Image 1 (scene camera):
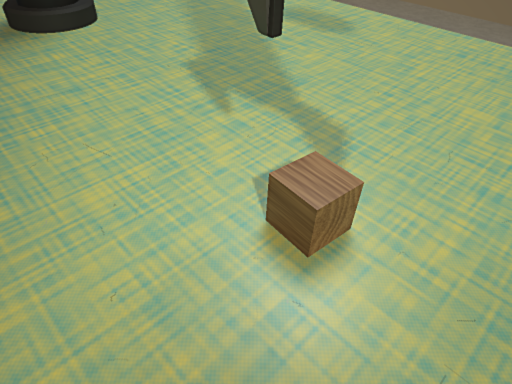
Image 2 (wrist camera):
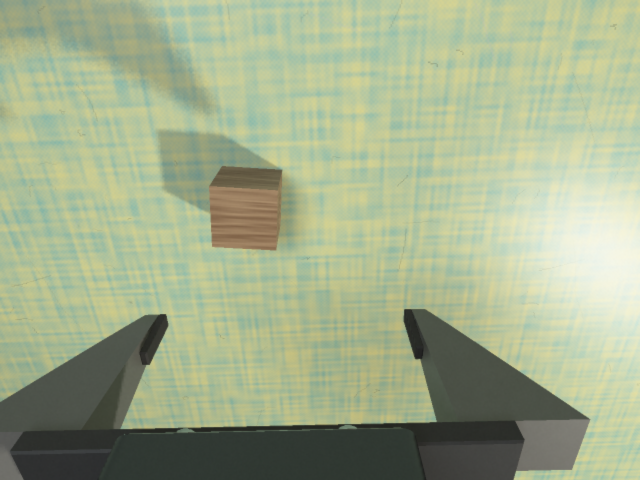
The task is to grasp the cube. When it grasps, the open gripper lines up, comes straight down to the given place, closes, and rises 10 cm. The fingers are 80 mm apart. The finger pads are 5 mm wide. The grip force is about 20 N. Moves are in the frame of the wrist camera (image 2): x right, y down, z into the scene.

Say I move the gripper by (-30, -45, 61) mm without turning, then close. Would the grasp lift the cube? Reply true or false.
true

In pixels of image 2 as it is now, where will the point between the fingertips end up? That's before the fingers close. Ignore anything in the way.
(232, 200)

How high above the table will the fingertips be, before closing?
12 mm
